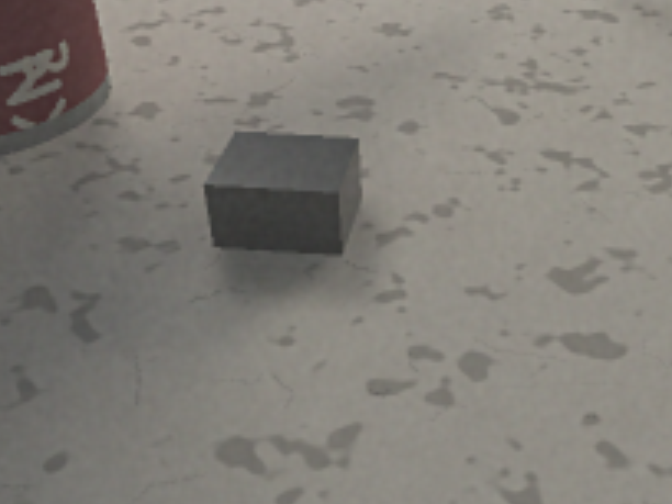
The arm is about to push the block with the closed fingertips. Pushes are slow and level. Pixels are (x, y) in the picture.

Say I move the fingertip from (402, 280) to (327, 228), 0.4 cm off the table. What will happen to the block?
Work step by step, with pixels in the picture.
In the picture, it goes mostly left.
The center of mass is at (287, 191). Projected to the push's height, it's at (289, 204).
The push's line passes through the center of mass.
Pushing left, through the center of mass, slides it with almost no turn.
Answer: It slides along with almost no turn.
